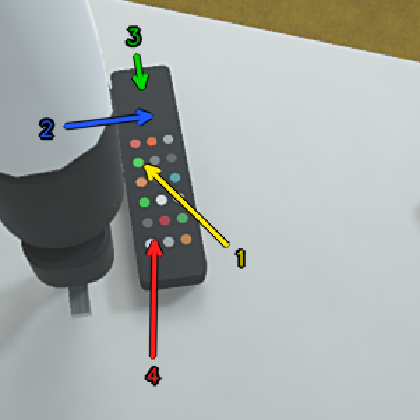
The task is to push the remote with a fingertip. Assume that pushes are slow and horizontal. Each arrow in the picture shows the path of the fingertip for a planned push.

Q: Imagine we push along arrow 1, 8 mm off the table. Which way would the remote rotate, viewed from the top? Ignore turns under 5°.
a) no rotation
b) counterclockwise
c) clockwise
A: c
